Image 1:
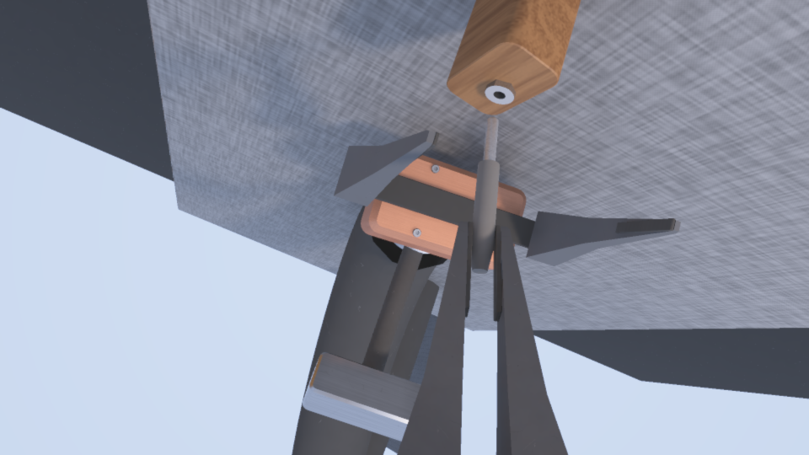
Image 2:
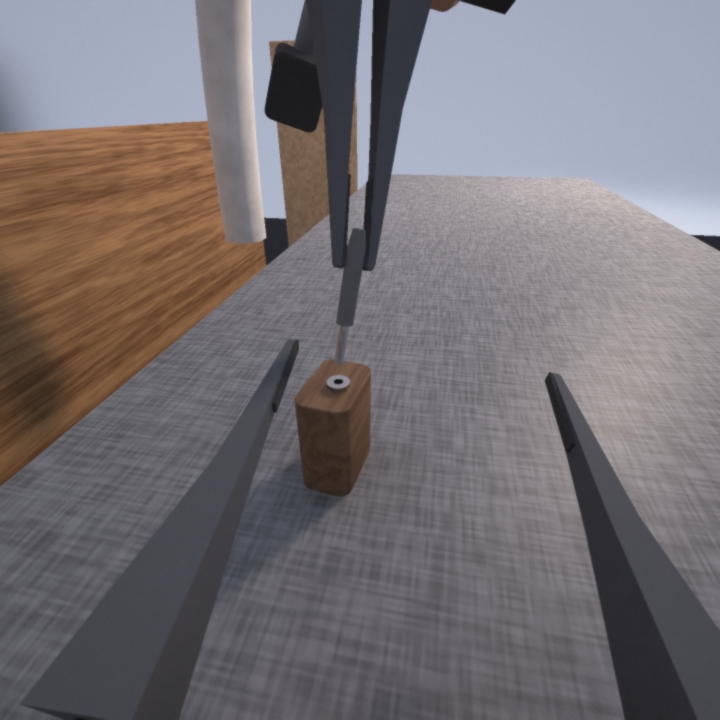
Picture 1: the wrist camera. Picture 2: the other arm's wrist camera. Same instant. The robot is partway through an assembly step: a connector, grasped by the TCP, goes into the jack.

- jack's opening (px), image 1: (499, 95)
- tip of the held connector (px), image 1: (492, 119)
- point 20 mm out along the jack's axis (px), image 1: (483, 144)
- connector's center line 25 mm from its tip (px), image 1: (487, 184)
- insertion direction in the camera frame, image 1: [0.32, -0.90, 0.31]
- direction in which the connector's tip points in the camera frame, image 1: [0.14, -0.91, 0.39]
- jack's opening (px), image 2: (338, 381)
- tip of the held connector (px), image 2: (338, 363)
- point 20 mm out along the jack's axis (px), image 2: (336, 340)
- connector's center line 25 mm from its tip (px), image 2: (347, 306)
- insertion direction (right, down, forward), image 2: [0.01, 0.85, 0.52]
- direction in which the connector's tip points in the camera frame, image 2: [-0.16, 0.89, 0.42]
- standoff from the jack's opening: 9.5 mm
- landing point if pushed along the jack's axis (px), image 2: (339, 382)
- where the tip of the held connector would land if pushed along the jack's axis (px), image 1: (500, 96)
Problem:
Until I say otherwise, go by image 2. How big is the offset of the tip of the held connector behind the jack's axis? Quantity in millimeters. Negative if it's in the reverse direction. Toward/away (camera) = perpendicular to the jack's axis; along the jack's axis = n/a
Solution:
-0.5
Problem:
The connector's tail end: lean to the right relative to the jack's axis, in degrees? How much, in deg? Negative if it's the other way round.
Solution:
10
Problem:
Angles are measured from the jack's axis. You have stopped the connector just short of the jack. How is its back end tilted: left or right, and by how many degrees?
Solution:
Right, 10°
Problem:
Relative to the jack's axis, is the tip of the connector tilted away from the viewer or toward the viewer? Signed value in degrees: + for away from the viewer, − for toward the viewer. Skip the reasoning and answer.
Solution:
-6
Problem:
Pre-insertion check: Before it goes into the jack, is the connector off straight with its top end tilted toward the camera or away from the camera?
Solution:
Its top end is tilted 6° away from the camera.
